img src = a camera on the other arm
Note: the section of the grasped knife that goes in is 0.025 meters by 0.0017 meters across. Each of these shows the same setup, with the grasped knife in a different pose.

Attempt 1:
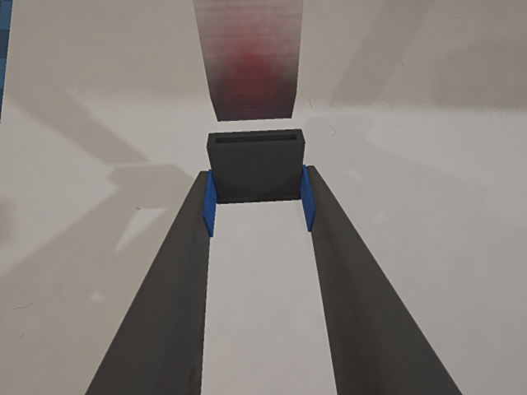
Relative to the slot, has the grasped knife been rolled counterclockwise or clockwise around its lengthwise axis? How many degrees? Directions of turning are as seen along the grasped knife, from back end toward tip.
0°
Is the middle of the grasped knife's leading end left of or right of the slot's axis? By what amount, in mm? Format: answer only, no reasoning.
0.0 mm
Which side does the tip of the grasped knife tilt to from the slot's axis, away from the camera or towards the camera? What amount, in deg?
0°

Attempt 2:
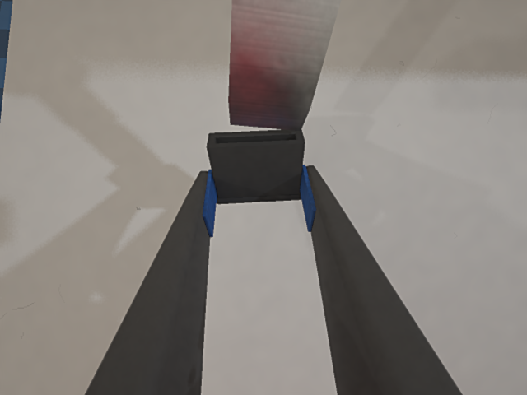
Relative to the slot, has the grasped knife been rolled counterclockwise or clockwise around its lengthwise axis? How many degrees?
counterclockwise, 1°
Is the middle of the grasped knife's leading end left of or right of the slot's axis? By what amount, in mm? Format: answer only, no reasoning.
right, 3.5 mm
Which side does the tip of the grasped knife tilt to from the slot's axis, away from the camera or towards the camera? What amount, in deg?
towards, 1°

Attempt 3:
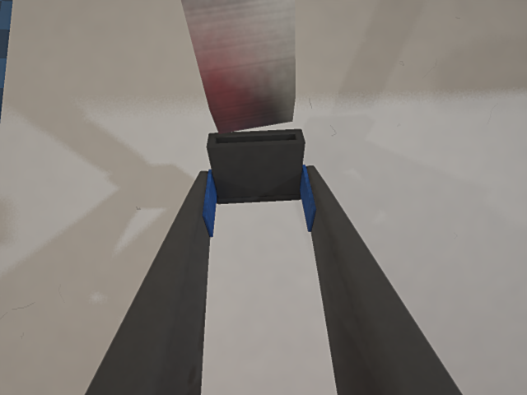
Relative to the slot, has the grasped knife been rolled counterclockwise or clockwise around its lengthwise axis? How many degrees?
counterclockwise, 6°
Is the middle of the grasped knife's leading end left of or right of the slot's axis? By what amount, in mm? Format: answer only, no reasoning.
right, 0.2 mm
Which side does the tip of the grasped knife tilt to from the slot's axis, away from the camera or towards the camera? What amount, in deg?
towards, 3°

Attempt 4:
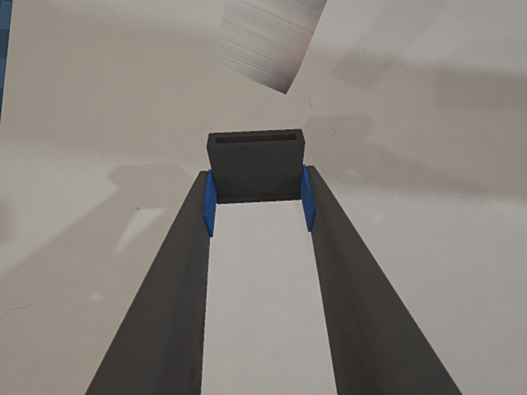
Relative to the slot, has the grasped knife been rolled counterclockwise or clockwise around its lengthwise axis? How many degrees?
clockwise, 15°
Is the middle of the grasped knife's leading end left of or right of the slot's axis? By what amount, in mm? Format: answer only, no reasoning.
0.0 mm

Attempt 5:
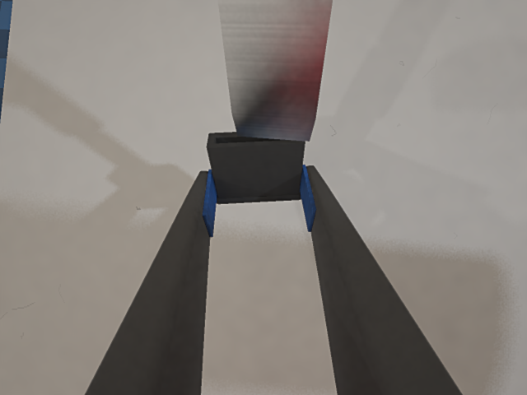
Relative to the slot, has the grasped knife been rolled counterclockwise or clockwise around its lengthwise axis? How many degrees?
clockwise, 12°
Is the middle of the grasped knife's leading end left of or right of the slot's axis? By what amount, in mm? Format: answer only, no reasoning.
right, 5.7 mm
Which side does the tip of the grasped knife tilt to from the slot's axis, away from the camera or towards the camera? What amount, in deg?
0°

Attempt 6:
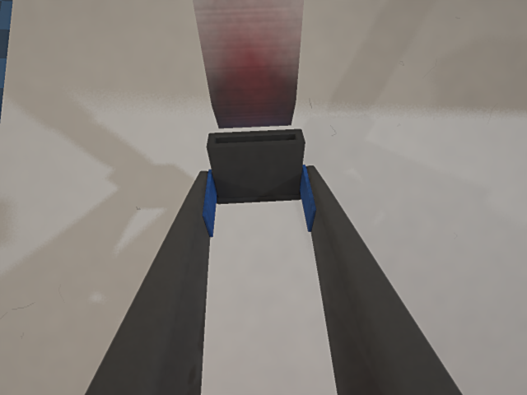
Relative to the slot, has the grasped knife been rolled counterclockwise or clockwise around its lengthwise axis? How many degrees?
0°
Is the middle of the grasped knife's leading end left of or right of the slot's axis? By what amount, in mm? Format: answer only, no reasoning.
0.0 mm
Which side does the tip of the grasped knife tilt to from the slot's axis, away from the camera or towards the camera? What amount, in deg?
0°

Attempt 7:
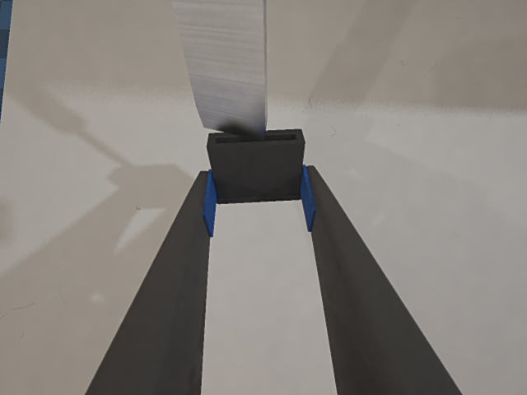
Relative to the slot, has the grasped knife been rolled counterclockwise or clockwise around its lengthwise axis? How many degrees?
clockwise, 26°
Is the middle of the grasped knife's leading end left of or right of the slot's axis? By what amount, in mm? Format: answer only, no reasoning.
left, 7.5 mm
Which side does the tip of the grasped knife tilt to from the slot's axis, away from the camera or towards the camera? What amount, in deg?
0°

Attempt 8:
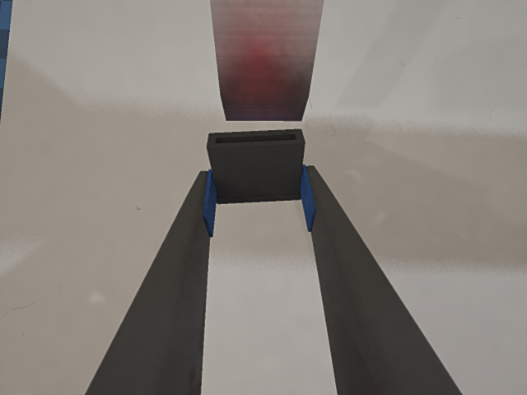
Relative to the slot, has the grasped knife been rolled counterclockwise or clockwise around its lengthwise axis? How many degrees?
clockwise, 1°
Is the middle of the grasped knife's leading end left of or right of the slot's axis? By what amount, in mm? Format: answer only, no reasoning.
right, 2.9 mm
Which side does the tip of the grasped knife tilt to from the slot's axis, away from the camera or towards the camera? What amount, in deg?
0°
